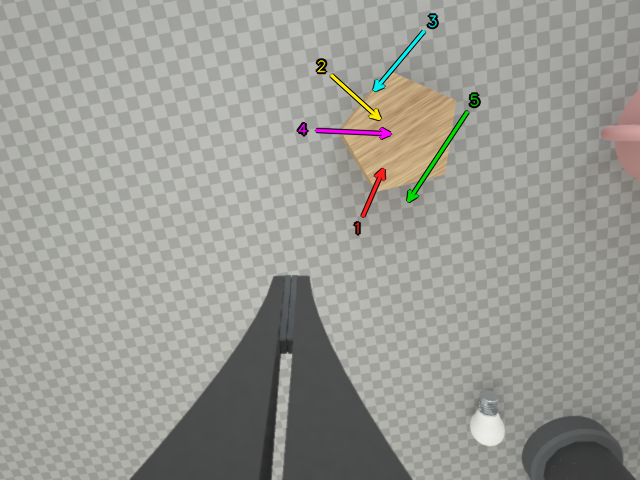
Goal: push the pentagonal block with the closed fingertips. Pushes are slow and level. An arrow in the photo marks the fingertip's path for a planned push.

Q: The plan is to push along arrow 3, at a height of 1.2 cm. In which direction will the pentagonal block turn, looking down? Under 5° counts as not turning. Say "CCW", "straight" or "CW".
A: CCW

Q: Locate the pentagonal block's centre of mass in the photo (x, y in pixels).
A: (395, 134)
